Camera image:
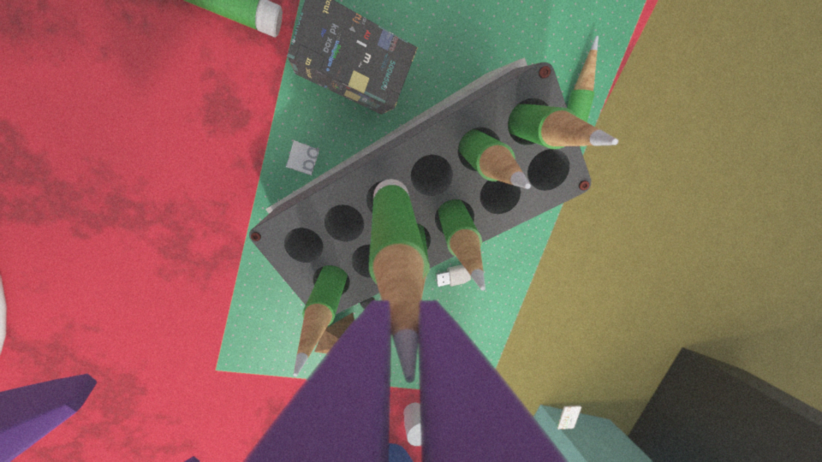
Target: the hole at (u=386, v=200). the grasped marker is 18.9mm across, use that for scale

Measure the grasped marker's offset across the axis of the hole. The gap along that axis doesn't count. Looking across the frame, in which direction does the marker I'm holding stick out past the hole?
To the right.
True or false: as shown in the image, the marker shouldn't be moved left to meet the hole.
False
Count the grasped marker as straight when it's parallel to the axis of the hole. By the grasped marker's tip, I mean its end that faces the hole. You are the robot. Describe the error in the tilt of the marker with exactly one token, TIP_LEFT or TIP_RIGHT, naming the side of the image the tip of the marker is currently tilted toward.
TIP_LEFT
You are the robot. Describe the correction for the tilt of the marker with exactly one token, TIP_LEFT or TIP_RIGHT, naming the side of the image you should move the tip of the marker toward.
TIP_RIGHT
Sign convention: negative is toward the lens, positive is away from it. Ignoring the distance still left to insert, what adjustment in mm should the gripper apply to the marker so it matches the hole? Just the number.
11.2
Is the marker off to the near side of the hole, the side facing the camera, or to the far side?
near
